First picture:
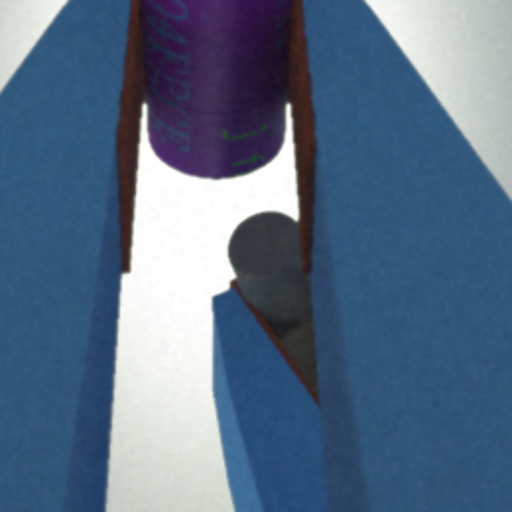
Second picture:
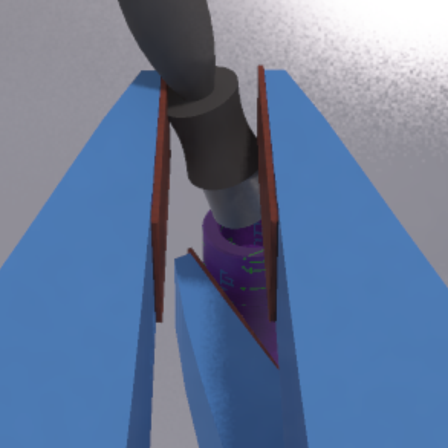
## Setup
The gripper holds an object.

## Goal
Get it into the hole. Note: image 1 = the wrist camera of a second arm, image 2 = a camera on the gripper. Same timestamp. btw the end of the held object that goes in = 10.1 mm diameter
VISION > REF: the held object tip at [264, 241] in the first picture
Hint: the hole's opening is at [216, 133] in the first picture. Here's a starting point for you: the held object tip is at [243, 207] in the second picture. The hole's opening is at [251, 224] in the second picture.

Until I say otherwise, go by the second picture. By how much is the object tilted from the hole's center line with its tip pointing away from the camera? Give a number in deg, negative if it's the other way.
2
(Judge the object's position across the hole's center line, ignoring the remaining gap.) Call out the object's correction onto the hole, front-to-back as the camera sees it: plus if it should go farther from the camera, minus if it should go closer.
+9.2 mm
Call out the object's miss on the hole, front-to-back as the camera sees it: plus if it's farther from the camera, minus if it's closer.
-9.2 mm
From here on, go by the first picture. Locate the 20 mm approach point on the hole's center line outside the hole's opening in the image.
[216, 250]
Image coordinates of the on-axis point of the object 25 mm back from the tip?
[310, 353]
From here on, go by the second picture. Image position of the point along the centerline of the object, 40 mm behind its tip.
[163, 3]
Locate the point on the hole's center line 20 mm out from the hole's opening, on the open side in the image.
[252, 130]
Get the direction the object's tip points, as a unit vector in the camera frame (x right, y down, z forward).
[0.31, 0.84, 0.44]
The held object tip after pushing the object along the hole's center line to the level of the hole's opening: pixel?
[243, 260]
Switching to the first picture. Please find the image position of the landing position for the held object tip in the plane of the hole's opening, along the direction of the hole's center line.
[265, 174]
